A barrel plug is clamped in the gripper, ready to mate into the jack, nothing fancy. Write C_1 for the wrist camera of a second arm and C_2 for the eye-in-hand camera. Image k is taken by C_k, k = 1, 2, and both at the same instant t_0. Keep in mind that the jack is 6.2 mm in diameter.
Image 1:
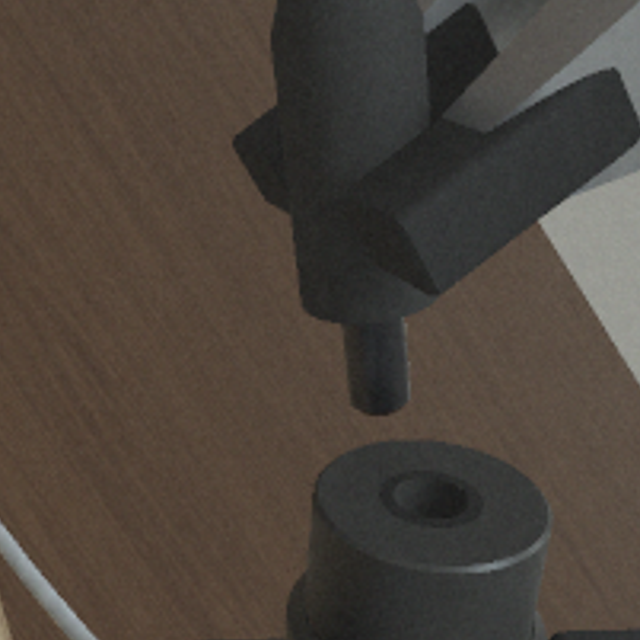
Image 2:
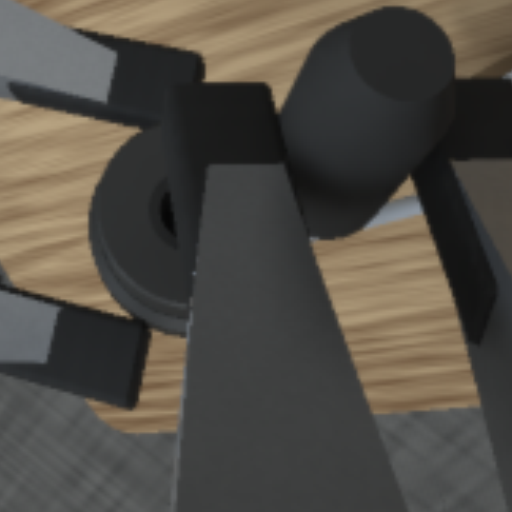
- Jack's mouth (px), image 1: (431, 498)
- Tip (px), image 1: (380, 406)
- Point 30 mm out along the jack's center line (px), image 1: (477, 161)
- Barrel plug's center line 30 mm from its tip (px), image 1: (350, 80)
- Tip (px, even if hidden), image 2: (297, 210)
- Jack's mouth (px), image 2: (189, 210)
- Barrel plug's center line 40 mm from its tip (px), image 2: (397, 59)
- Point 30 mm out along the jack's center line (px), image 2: (196, 157)
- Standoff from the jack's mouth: 3 mm
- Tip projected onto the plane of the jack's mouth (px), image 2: (294, 214)
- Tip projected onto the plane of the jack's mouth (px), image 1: (377, 433)
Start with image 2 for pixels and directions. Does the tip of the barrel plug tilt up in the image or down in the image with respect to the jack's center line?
Down
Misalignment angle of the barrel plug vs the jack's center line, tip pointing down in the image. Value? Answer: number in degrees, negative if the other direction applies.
8
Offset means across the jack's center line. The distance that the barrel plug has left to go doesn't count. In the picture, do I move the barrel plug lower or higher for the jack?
Move it higher in the picture.
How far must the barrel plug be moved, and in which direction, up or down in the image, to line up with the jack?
1 mm up
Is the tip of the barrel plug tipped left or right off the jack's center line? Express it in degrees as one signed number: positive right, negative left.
-6
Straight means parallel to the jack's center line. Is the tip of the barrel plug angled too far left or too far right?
Too far left
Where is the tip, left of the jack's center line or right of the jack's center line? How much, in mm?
Right, 11 mm
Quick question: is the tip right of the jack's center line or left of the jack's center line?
Right
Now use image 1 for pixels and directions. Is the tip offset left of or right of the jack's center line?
Left
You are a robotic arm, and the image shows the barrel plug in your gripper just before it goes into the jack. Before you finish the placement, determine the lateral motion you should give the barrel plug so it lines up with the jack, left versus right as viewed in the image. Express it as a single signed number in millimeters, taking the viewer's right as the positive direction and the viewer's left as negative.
+5 mm
